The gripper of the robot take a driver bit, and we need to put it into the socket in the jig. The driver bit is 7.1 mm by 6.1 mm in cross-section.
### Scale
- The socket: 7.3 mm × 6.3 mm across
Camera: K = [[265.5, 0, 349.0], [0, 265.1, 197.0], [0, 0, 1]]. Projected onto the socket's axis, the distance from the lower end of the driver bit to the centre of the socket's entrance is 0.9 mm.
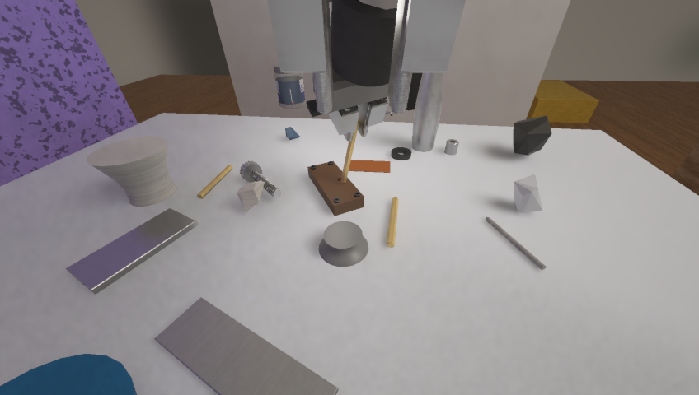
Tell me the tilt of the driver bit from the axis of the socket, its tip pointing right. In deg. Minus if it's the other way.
-13
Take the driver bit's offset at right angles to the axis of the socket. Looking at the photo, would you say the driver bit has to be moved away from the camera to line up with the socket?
Yes
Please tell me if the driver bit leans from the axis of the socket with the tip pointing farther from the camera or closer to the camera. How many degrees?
closer, 5 degrees
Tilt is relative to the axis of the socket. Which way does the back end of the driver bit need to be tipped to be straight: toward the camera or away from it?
The back end needs to be tipped toward the camera.
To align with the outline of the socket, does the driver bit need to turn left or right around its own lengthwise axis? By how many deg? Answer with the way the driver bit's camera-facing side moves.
Can't tell exactly from this view: probably between 35 degrees left and 34 degrees right. I'd look again from closer, or from another side.
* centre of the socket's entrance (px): [340, 179]
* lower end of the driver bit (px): [343, 181]
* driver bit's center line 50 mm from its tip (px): [352, 138]
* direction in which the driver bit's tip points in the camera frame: [-0.20, 0.84, 0.50]
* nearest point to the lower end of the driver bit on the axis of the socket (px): [340, 178]
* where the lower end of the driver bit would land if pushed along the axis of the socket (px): [343, 182]
